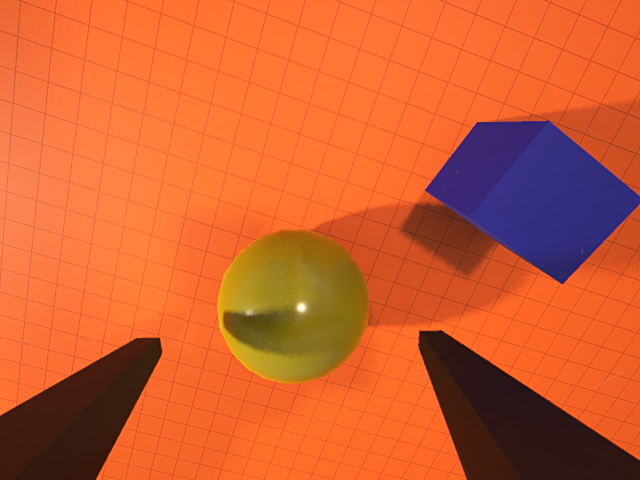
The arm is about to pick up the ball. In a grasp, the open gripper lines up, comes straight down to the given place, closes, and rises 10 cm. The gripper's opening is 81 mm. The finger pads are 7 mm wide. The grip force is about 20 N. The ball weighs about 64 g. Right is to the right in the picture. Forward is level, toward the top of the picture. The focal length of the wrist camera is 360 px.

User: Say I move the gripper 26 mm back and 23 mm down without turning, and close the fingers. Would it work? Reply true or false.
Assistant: false
